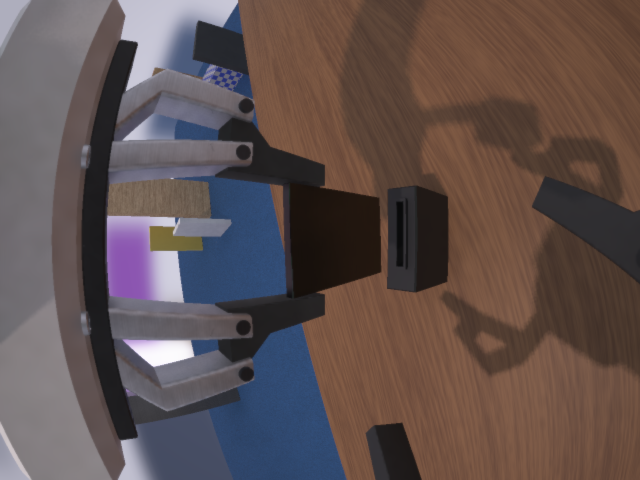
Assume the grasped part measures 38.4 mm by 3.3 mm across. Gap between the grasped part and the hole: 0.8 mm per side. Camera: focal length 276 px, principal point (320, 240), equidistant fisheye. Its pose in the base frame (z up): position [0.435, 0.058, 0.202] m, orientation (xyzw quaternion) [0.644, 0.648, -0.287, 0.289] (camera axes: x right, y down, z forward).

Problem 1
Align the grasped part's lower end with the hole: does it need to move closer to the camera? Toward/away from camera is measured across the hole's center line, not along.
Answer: no
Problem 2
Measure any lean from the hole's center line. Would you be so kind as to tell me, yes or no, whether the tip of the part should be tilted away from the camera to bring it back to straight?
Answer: No
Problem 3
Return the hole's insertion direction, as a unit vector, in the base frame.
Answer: [0.00, 0.00, -1.00]
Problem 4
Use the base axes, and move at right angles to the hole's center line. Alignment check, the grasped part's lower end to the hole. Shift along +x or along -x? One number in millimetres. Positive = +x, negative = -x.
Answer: -1
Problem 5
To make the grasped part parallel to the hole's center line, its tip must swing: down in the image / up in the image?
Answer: down
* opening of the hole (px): (400, 233)
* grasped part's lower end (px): (378, 235)
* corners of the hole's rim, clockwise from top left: (396, 201), (403, 201), (403, 266), (396, 266)
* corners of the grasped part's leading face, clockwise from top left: (373, 198), (379, 197), (381, 272), (375, 271)
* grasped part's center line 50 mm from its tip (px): (314, 239)
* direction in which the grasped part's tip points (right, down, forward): [0.63, -0.04, 0.77]
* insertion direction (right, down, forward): [0.74, 0.00, 0.67]
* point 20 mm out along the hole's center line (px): (381, 233)
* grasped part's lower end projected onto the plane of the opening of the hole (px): (406, 235)
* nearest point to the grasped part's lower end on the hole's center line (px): (370, 232)
